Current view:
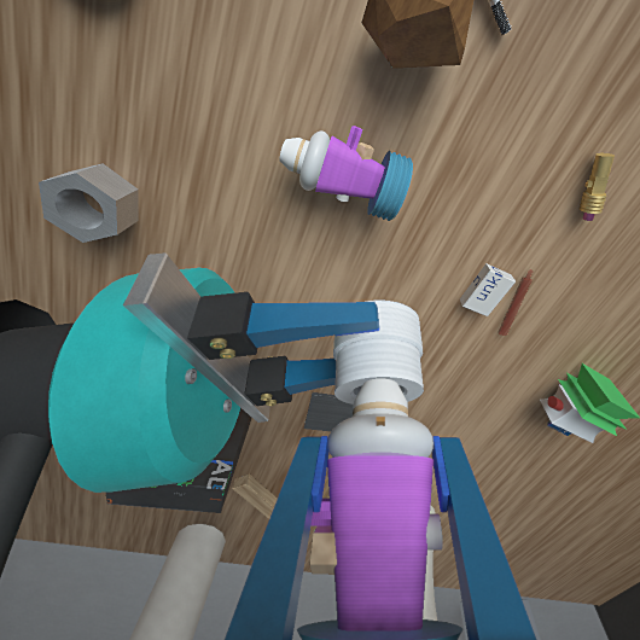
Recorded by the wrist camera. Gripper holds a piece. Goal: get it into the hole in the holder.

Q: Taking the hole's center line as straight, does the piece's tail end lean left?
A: yes
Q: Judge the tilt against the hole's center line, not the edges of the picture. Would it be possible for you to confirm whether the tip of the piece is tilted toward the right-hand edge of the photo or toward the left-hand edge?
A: It is tilted toward the right-hand edge.
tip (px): (380, 385)
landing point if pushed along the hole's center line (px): (380, 383)
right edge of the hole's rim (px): (405, 392)
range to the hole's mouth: 13.8 cm
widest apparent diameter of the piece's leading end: 35 px
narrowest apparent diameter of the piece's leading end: 13 px
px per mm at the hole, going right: 2.6
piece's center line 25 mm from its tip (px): (380, 472)
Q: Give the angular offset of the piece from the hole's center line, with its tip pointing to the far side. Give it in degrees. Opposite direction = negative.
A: 2
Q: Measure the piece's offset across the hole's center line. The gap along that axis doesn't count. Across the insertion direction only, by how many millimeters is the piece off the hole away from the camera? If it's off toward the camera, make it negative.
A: -10.8 mm
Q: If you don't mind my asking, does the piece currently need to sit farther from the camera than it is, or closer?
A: farther
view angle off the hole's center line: 73 degrees
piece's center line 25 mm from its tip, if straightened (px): (383, 472)
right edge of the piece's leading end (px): (398, 385)
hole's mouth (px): (379, 393)
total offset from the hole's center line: 10.8 mm
